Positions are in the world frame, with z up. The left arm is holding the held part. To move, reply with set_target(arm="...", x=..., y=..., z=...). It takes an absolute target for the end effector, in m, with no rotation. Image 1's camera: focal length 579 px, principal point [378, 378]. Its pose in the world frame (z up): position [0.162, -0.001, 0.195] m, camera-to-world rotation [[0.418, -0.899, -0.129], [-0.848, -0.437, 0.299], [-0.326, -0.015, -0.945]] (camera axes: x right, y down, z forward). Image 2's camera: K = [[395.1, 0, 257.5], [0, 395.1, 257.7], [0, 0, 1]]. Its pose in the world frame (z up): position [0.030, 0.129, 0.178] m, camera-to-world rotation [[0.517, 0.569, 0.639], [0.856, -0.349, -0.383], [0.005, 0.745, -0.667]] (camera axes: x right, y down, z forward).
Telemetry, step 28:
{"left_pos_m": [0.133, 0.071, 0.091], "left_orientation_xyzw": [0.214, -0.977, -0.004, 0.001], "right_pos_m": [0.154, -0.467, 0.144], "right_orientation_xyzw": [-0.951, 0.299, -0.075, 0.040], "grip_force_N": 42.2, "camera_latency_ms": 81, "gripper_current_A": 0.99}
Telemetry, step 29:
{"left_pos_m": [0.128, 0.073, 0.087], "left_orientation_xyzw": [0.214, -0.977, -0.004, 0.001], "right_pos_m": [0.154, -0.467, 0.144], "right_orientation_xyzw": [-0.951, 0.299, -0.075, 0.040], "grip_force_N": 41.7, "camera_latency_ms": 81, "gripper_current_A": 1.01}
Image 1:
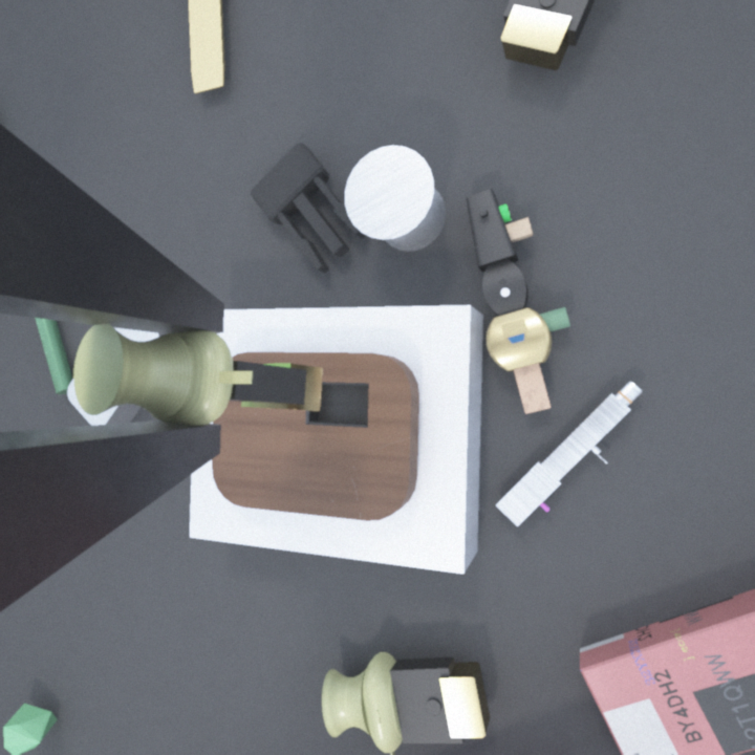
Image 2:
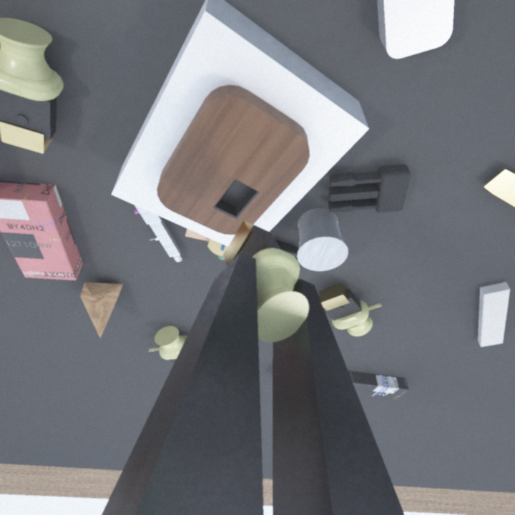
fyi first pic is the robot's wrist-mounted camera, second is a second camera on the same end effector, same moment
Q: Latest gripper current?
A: 1.01 A

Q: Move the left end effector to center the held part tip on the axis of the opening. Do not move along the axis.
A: set_target(arm="left", x=0.124, y=0.071, z=0.087)
